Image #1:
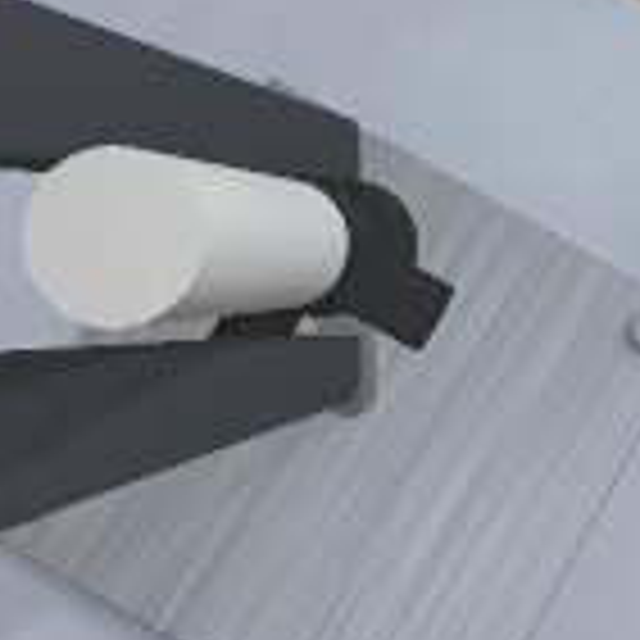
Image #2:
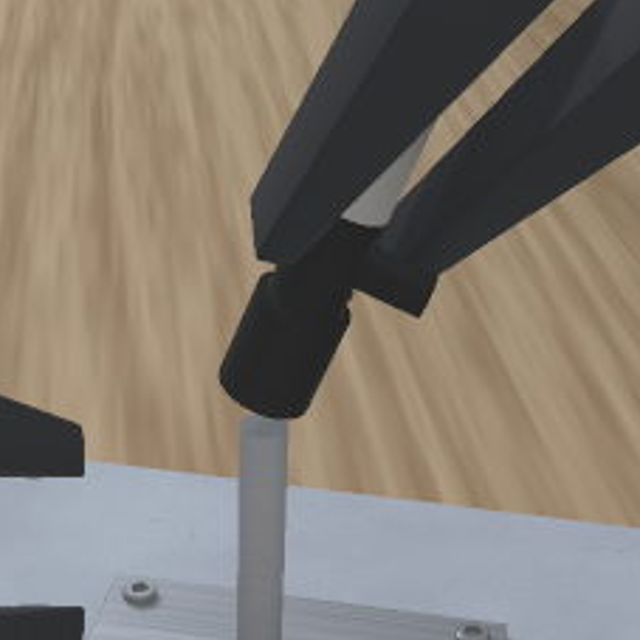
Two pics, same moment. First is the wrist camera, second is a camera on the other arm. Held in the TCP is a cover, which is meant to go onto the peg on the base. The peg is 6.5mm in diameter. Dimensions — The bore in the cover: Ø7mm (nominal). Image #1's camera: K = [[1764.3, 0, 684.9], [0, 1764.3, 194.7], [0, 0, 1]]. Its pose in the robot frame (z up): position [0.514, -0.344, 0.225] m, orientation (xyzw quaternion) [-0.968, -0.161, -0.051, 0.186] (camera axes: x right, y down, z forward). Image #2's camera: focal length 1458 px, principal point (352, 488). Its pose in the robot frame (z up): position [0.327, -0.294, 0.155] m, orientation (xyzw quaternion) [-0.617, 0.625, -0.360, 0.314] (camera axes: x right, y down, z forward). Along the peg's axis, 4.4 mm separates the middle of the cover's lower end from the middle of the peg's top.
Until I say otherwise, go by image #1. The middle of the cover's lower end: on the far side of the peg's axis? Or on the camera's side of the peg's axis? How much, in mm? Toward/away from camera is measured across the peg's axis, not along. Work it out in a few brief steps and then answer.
Image #1: leading end at (352, 246), peg at (340, 259)
Image #2: leading end at (262, 390), peg at (264, 425)
Let g be the gap along the axis, d the offset away from image #1's camera, and s the offset to the right in image #1
s ≈ 1.2 mm
In image #1 it looks 1.1 mm out along the axis: 0.31 g + 0.95 d - 0.01 s = 1.1
In image #2 it looks 4.4 mm out along the axis: 0.86 g - 0.21 d + 0.46 s = 4.4
Solving: g = 4.4 mm, d = -0.3 mm
Answer: 0.3 mm to the camera's side
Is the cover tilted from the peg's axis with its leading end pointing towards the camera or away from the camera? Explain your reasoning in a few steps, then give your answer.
Leading end at (352, 246)
50 mm back along its center line: (210, 240)
If it were straight, that would be at (340, 16)
The difference has a component of 199.8 px towards the camera
At about 13.68 px/mm, that's 199.8 / 13.68 = 14.6 mm
Its tail end leans asin(14.6 / 50) = 17° that way, so its leading end points away from the camera
Answer: Away
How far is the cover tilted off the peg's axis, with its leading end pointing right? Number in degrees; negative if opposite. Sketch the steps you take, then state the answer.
Leading end at (352, 246)
50 mm back along its center line: (210, 240)
If it were straight, that would be at (340, 16)
The difference has a component of 143.2 px left
At about 15.15 px/mm, that's 143.2 / 15.15 = 9.5 mm
Its tail end leans asin(9.5 / 50) = 11° that way, so its leading end points right
Answer: 11
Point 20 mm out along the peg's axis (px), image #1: (335, 187)
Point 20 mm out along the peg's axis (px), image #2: (267, 285)
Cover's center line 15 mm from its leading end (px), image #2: (306, 296)
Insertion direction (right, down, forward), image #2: [-0.05, 0.84, 0.54]
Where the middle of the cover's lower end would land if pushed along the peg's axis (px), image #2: (262, 420)
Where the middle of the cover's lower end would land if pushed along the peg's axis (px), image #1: (353, 260)
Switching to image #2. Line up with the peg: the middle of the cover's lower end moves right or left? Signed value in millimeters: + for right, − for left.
0.3
